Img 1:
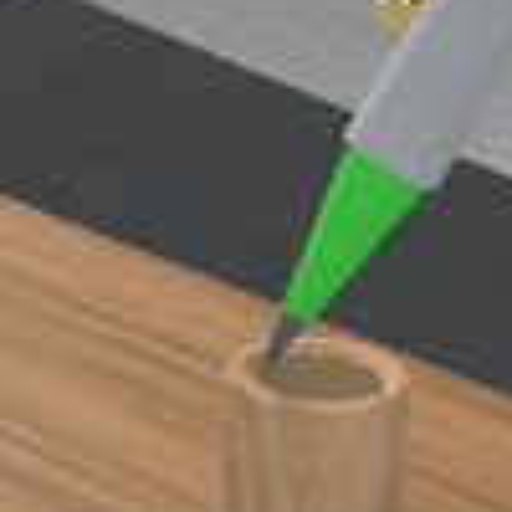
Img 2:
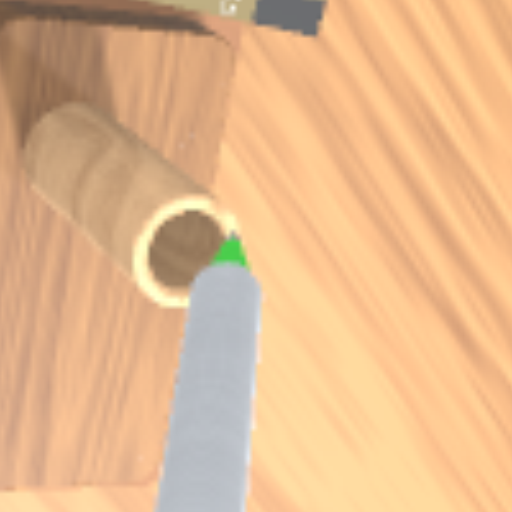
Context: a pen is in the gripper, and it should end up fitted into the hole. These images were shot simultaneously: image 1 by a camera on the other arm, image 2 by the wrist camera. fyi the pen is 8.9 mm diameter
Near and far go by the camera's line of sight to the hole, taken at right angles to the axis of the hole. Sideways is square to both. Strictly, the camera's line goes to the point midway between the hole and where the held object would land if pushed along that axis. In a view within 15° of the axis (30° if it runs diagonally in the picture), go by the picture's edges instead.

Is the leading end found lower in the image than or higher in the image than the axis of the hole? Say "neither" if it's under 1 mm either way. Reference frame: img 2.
Higher

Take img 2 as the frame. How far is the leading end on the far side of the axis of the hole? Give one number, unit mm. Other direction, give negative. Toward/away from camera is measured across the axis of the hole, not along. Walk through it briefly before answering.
Img 2: leading end at (234, 234), hole at (189, 252)
Img 1: leading end at (265, 363), hole at (319, 370)
Let g be the gap along the axis, d the offset away from img 2's camera, and s the offset downward in img 2
s ≈ -5.7 mm
In img 2 it looks 2.9 mm out along the axis: 0.54 g + 0.84 d + 0.02 s = 2.9
In img 1 it looks 0.3 mm out along the axis: 0.92 g + 0.17 d + 0.35 s = 0.3
Solving: g = 2.1 mm, d = 2.3 mm
Answer: 2.3

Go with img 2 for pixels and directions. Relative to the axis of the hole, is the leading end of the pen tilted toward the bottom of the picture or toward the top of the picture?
Up

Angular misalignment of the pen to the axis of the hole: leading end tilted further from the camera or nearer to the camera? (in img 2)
Further
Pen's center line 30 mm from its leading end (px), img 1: (452, 61)
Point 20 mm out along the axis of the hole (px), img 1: (337, 151)
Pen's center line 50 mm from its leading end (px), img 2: (213, 406)
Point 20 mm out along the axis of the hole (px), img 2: (255, 308)
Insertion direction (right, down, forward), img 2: [-0.47, -0.37, 0.80]
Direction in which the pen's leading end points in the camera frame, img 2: [0.00, -0.41, 0.91]
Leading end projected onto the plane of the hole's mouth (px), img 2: (227, 228)
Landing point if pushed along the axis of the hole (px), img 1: (264, 384)

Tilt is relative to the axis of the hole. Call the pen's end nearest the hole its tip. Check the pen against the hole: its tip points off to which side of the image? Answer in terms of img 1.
Left
